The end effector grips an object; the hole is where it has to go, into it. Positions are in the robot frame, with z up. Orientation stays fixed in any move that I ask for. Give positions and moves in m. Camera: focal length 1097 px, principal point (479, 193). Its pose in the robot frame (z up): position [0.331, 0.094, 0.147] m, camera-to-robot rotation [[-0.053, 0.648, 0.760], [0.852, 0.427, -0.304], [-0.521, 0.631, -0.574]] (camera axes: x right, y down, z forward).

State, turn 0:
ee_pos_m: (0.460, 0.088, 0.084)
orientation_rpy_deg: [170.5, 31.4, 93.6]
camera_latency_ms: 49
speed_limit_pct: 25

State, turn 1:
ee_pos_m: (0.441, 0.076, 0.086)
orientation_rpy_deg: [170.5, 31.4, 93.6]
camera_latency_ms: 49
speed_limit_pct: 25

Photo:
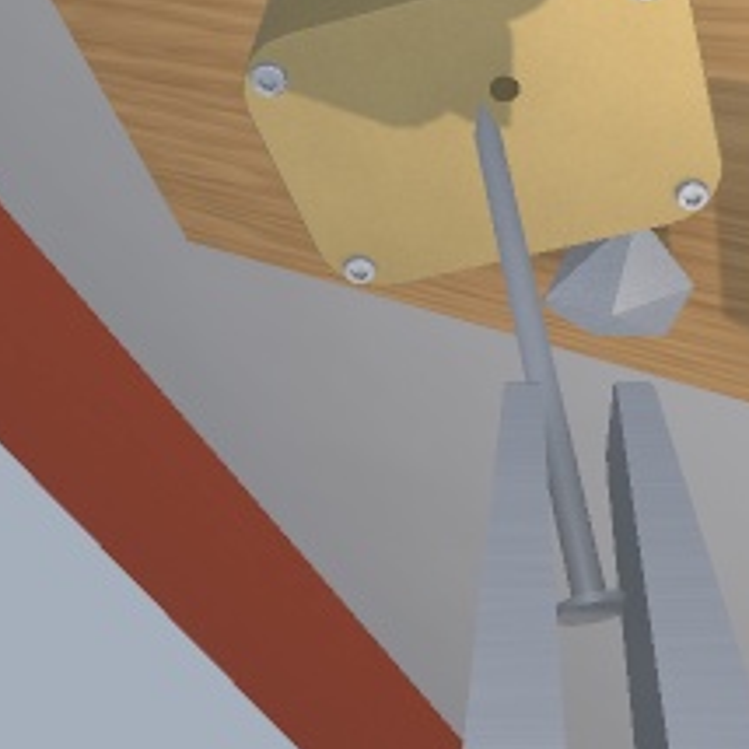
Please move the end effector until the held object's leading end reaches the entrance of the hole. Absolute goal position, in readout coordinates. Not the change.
(0.442, 0.077, 0.080)
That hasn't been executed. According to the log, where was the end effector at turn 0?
(0.460, 0.088, 0.084)
